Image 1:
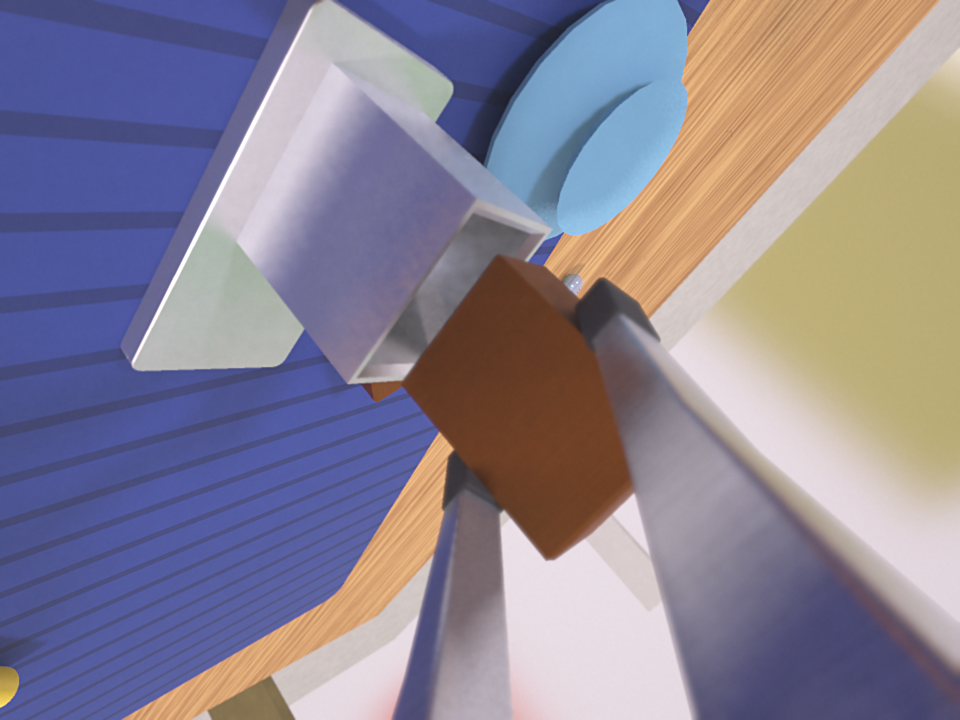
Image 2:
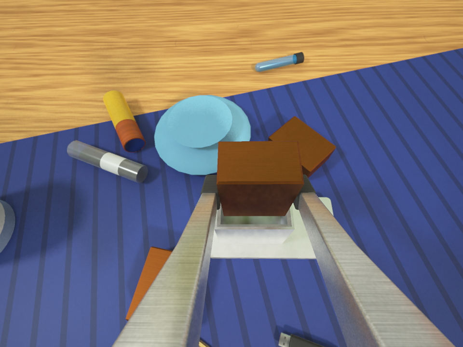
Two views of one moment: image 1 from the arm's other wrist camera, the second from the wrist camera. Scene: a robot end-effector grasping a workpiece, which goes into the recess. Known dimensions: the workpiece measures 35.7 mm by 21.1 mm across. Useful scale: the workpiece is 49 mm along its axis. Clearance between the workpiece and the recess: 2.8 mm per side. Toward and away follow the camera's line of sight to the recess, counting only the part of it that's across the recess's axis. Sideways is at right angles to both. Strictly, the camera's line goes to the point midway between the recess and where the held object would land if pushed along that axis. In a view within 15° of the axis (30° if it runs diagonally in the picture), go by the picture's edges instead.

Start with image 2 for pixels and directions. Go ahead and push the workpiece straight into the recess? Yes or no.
Yes. It's lined up and straight, so slide it straight in.
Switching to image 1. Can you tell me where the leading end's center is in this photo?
(471, 321)
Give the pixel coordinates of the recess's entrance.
(454, 303)
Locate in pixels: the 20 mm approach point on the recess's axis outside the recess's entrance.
(511, 364)
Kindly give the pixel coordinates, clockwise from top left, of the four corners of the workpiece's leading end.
(495, 255), (538, 266), (452, 375), (403, 378)
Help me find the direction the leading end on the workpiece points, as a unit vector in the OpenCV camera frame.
[-0.62, -0.69, 0.37]
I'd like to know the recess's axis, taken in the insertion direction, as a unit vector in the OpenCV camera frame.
[-0.62, -0.69, 0.37]
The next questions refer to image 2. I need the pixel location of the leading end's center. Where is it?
(253, 199)
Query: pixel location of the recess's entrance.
(253, 202)
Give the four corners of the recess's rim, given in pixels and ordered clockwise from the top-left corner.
(221, 183), (284, 183), (288, 223), (220, 223)
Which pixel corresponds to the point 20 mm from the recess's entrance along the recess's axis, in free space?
(255, 190)
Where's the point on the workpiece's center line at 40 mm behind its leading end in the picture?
(257, 169)
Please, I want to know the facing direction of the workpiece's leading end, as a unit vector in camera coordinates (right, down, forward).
[0.03, 0.44, 0.90]
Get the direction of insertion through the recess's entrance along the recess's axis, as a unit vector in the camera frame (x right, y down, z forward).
[0.04, 0.44, 0.90]
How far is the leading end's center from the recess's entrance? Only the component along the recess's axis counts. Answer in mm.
6 mm
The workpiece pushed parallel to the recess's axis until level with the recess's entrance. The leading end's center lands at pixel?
(253, 203)
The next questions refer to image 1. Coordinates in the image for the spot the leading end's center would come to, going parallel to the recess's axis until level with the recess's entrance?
(453, 302)
